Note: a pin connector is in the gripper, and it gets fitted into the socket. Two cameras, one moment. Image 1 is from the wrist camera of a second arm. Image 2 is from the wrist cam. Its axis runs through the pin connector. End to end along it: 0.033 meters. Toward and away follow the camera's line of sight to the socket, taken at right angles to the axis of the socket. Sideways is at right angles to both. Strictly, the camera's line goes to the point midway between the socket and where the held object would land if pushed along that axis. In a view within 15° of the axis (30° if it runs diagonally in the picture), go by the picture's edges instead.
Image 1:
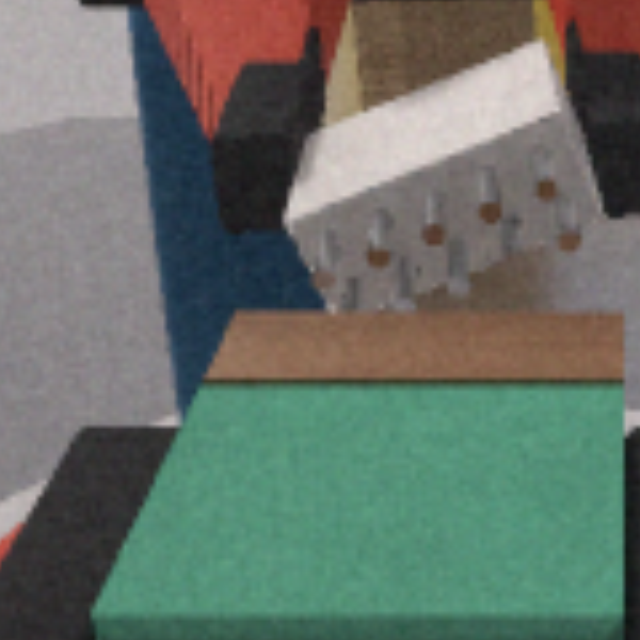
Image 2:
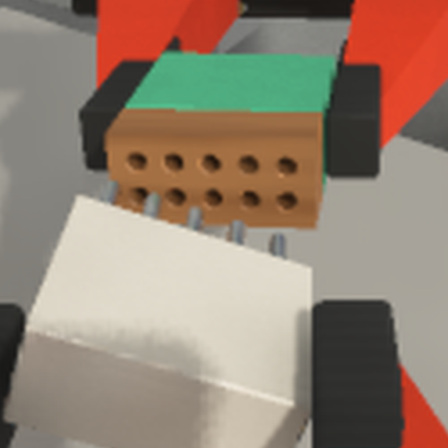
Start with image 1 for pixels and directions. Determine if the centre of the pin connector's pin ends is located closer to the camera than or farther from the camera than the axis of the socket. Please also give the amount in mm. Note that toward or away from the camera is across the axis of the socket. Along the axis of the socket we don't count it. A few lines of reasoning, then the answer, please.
Image 1: leading end at (446, 260), socket at (435, 390)
Image 2: leading end at (189, 232), socket at (211, 182)
Let g be the gap along the axis, d the offset away from image 1's camera, and s the offset to the right in image 1
s ≈ -1.3 mm
In image 1 it looks 10.9 mm out along the axis: 0.52 g - 0.86 d - 0.01 s = 10.9
In image 2 it looks 6.4 mm out along the axis: 0.46 g + 0.7 d + 0.55 s = 6.4
Solving: g = 18.1 mm, d = -1.7 mm
=> 1.7 mm closer

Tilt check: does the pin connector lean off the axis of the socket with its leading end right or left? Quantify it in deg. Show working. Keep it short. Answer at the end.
Leading end at (446, 260)
30 mm back along its center line: (445, 144)
If it were straight, that would be at (476, 133)
The difference has a component of 27.9 px left
At about 9.92 px/mm, that's 27.9 / 9.92 = 2.8 mm
Its rear end leans asin(2.8 / 30) = 5° that way, so its leading end points right
=> 5° right

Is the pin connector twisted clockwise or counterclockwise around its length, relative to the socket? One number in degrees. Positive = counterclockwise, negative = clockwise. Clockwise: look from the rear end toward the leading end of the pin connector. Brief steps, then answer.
Across its leading end, its midline runs from (326, 309) to (568, 212)
Matched to the socket, that would run from (313, 266) to (577, 255)
So it's rolled about 21° clockwise
=> -21

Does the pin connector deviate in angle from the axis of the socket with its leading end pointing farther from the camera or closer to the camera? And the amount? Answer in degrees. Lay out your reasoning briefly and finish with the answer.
Leading end at (446, 260)
30 mm back along its center line: (445, 144)
If it were straight, that would be at (476, 133)
The difference has a component of 17.0 px farther from the camera
At about 9.18 px/mm, that's 17.0 / 9.18 = 1.9 mm
Its rear end leans asin(1.9 / 30) = 4° that way, so its leading end points closer to the camera
=> 4° closer

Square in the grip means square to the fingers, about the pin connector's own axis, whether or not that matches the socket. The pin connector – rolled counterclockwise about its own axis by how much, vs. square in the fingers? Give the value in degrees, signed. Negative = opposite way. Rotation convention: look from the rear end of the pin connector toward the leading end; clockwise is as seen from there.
-21
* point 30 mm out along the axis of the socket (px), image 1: (470, 224)
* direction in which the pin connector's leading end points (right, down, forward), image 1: [0.11, 0.45, -0.89]
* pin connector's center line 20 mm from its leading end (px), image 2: (171, 332)
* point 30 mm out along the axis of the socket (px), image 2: (161, 299)
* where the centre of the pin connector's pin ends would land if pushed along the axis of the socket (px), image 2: (217, 168)
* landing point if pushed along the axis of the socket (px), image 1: (421, 366)
